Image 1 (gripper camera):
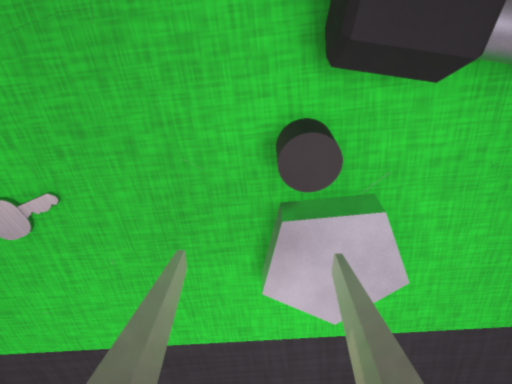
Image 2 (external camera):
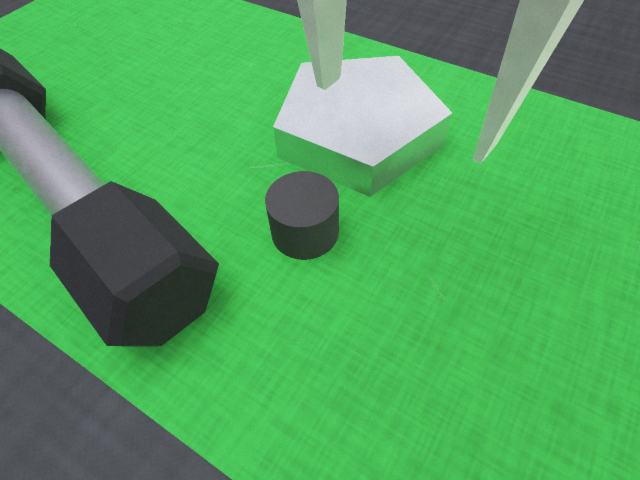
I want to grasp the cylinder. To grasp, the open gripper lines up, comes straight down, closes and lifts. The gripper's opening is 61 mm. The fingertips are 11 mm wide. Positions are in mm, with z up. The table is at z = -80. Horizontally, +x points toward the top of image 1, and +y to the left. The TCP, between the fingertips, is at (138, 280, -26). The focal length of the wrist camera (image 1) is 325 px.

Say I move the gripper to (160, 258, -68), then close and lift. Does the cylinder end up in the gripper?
Yes

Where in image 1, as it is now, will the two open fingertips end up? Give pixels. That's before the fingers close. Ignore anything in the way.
(243, 168) and (367, 170)

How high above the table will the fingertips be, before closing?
12 mm

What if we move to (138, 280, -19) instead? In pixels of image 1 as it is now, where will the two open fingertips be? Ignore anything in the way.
(182, 270) and (336, 273)

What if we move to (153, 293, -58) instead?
(169, 190) and (296, 192)

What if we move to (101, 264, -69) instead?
(234, 260) and (339, 262)

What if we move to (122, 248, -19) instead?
(262, 300) and (408, 303)

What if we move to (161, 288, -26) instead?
(159, 210) and (319, 213)

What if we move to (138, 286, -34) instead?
(175, 247) and (315, 250)

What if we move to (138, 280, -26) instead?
(185, 258) and (332, 261)
